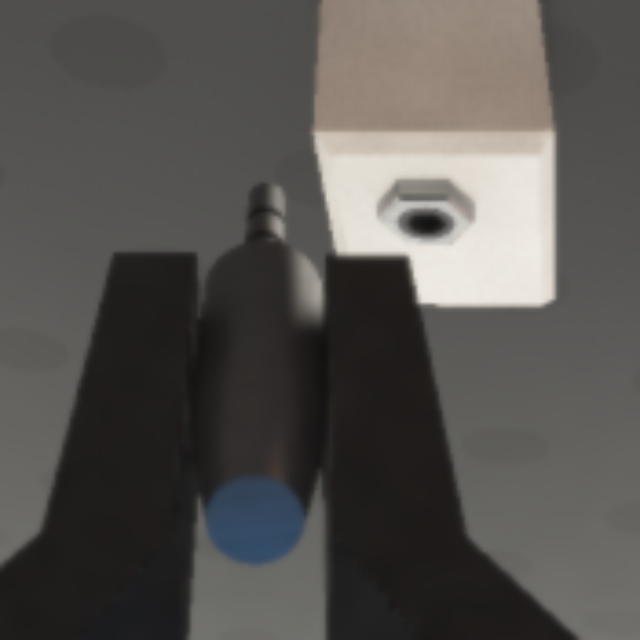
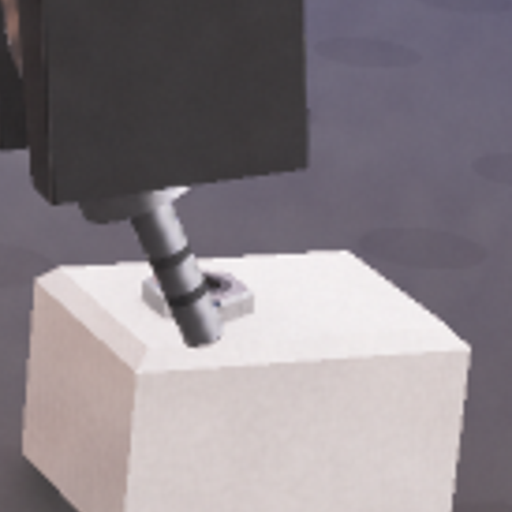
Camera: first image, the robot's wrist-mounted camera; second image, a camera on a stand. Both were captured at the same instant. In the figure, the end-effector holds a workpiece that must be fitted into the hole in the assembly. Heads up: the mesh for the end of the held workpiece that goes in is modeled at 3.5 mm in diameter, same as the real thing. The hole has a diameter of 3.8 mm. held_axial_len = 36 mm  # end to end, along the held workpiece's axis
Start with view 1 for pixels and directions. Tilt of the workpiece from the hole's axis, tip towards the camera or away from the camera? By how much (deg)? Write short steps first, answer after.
If it were straight, the workpiece would be seen about 60° from end-on
It's seen about 33° from end-on
Its rear end leans 60 - 33 = 27° towards the camera, so its tip points away from the camera
Answer: away, 27°
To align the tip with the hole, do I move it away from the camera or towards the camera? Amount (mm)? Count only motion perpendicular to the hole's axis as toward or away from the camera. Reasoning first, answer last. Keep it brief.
View 1: tip at (266, 196), hole at (426, 223)
View 2: tip at (207, 341), hole at (199, 283)
Let g be the gap along the axis, d the offset away from view 1's camera, and s the offset to the right in view 1
s ≈ -15.5 mm
In view 1 it looks -2.0 mm out along the axis: 0.87 g + 0.49 d + 0.03 s = -2.0
In view 2 it looks 1.1 mm across the axis (right is positive): 0.95 d - 0.32 s = 1.1
Solving: g = 0.5 mm, d = -4.1 mm
Answer: away, 4.1 mm
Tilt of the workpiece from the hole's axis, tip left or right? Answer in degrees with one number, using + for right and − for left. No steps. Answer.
-4
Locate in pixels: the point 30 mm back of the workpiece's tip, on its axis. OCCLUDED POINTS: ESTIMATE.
(257, 449)
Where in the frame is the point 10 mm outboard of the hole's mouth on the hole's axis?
(428, 330)
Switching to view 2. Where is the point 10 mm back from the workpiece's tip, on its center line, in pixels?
(160, 234)
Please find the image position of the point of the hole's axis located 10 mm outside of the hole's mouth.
(209, 170)
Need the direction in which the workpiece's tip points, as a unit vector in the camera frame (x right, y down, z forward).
[0.36, 0.86, 0.37]
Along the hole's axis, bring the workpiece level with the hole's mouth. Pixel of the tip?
(206, 349)
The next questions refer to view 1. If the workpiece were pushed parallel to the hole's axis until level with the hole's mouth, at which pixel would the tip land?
(267, 189)
